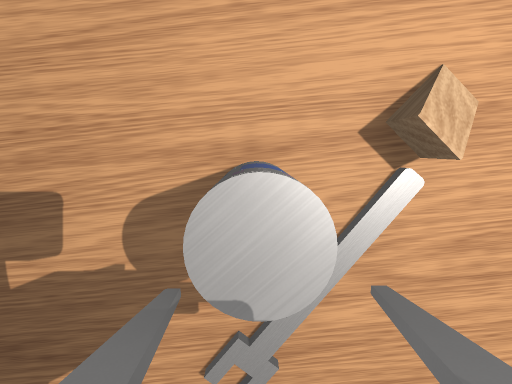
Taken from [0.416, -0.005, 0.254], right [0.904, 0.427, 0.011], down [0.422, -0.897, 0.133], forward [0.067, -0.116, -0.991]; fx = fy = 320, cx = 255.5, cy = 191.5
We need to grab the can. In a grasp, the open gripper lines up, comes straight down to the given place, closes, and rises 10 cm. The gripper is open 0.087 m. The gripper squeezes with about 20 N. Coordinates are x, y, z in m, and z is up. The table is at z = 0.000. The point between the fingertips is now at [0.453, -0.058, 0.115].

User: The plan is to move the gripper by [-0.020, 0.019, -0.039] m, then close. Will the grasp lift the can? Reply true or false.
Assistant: true

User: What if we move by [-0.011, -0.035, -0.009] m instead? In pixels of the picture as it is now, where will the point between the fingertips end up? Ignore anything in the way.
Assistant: [223, 334]

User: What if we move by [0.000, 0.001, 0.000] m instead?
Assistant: [277, 288]

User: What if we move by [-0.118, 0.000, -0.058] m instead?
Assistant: [95, 171]

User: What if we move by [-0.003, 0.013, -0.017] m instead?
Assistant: [279, 251]

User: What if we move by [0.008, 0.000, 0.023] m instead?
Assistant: [300, 325]

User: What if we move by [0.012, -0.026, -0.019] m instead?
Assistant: [272, 327]

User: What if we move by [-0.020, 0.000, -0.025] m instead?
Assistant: [238, 254]
